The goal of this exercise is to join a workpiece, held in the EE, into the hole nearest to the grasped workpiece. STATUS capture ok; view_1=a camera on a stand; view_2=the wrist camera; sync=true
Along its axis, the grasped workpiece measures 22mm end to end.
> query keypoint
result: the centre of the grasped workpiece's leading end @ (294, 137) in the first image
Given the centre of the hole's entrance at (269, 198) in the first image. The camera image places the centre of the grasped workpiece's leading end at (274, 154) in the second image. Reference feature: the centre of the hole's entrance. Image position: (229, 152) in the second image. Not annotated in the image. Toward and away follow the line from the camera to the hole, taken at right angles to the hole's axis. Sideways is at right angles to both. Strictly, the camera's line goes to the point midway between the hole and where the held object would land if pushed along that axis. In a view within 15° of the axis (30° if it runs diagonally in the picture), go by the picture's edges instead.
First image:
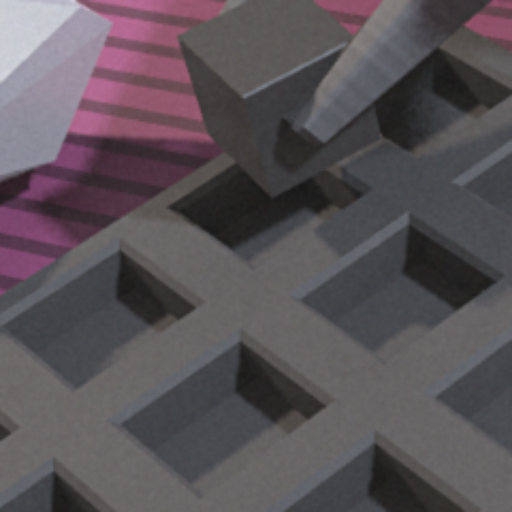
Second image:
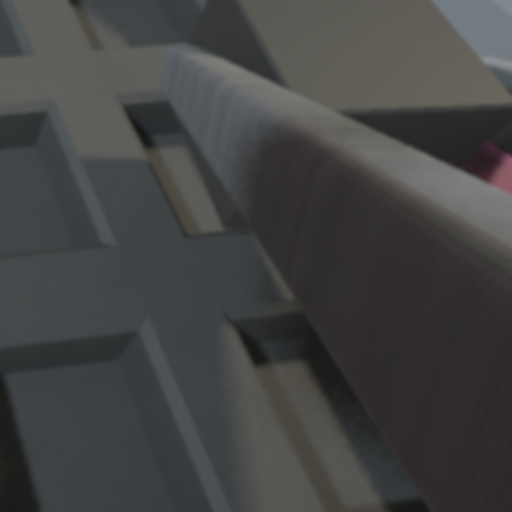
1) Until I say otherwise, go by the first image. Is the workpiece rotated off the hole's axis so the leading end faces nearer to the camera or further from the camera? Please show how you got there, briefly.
If it were straight, the workpiece would be seen about 53° from end-on
It's seen about 50° from end-on
Its top leans 53 - 50 = 3° nearer to the camera, so its leading end points further from the camera
Answer: further

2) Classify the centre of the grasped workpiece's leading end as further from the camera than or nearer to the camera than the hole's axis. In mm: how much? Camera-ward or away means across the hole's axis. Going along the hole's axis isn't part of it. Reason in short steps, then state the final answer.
The first image: leading end at (294, 137), hole at (269, 198)
The second image: leading end at (274, 154), hole at (229, 152)
Let g be the gap along the axis, d the offset away from the first image's camera, and s the offset to the right in the first image
s ≈ 7.0 mm
In the first image it looks 8.2 mm out along the axis: 0.78 g + 0.62 d - 0.01 s = 8.2
In the second image it looks 4.3 mm across the axis (right is positive): 0.91 d + 0.41 s = 4.3
Solving: g = 9.4 mm, d = 1.6 mm
Answer: further, 1.6 mm

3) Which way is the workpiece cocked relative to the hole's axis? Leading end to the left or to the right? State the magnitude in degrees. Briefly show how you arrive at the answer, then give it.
Leading end at (294, 137)
20 mm back along its center line: (269, 44)
If it were straight, that would be at (263, 42)
The difference has a component of 4.4 px to the right
At about 6.44 px/mm, that's 4.4 / 6.44 = 0.7 mm
Its top leans asin(0.7 / 20) = 2° that way, so its leading end points to the left
Answer: left, 2 degrees

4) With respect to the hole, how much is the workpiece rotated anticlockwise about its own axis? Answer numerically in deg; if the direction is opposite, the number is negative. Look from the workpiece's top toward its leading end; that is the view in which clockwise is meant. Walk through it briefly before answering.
Across its leading end, its midline runs from (240, 167) to (348, 109)
Matched to the hole, that would run from (243, 170) to (344, 106)
So it's rolled about 6° clockwise
Answer: -6

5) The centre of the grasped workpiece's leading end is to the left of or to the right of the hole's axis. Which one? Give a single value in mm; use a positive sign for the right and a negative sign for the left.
7.0
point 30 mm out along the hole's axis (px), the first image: (220, 57)
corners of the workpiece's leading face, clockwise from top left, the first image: (208, 136), (315, 80), (382, 139), (272, 199)
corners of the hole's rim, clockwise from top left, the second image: (123, 99), (262, 87), (349, 213), (190, 229)
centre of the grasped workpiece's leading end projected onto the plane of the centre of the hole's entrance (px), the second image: (243, 195)
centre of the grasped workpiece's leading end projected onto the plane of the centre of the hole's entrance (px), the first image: (308, 179)

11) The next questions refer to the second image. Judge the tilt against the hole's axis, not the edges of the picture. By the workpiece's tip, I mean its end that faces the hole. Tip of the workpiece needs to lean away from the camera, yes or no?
No
